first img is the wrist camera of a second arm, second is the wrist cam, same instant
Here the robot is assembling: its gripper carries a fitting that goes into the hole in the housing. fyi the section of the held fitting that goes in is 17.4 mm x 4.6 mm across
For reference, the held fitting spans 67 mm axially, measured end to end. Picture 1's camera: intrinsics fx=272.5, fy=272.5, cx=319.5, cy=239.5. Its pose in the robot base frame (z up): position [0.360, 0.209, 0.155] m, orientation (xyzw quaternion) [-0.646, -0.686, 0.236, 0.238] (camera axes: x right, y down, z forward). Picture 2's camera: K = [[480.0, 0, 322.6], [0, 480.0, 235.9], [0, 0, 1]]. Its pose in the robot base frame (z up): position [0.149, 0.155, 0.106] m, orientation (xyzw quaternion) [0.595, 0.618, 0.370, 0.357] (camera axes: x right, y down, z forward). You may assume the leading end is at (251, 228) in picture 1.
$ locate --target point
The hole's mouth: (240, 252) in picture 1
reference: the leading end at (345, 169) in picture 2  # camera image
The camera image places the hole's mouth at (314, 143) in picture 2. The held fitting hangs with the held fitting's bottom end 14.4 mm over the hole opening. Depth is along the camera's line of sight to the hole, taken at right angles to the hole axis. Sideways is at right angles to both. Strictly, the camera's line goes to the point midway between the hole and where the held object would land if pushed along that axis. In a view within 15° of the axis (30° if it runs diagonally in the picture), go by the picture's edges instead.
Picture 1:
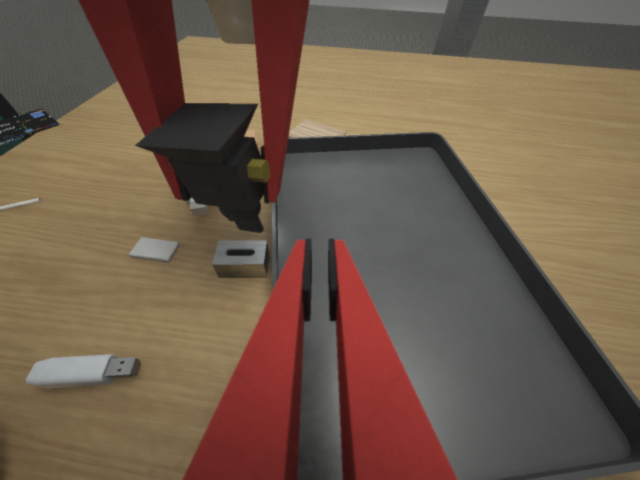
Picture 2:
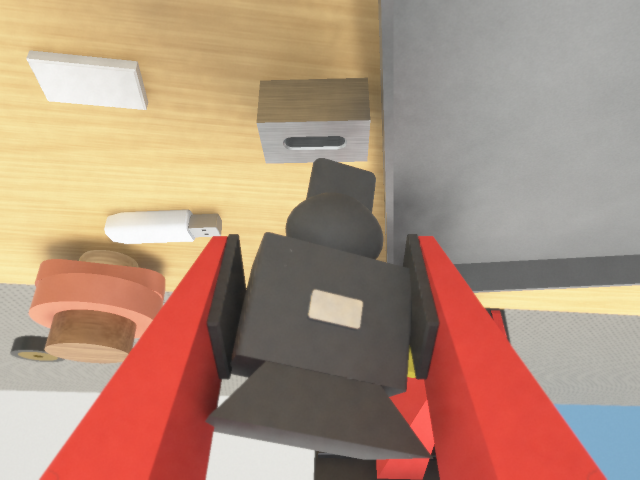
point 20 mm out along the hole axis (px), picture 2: (314, 201)
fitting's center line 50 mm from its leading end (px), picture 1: (216, 158)
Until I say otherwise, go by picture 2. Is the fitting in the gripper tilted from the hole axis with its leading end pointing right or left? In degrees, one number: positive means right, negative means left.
9
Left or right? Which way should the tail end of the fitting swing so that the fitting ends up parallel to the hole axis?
right
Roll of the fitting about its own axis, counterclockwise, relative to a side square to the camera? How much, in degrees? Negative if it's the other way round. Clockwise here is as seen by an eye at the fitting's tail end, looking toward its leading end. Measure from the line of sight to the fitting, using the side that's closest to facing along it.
-13
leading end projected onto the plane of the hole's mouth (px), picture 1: (255, 243)
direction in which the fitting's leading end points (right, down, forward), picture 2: [0.15, -0.88, 0.46]
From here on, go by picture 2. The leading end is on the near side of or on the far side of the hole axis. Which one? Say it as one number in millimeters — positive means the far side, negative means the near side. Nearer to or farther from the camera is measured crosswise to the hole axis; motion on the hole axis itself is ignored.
-6.9
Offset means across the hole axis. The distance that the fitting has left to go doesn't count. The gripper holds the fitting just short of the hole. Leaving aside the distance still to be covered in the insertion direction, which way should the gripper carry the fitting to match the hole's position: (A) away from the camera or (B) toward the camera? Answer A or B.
A
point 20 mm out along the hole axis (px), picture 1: (233, 231)
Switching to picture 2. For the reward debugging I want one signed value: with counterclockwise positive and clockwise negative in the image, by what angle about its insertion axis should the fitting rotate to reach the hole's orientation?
18°
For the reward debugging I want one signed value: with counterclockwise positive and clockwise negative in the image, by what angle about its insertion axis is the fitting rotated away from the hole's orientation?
-18°
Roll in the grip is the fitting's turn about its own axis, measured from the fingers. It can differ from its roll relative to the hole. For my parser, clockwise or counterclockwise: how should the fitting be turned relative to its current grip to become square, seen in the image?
counterclockwise
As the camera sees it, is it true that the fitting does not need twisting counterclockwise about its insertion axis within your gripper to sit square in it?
No
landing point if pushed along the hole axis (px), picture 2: (343, 127)
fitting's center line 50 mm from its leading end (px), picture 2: (315, 356)
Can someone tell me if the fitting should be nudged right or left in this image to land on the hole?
It should be nudged left.
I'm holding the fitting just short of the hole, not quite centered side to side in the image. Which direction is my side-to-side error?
Rightward.
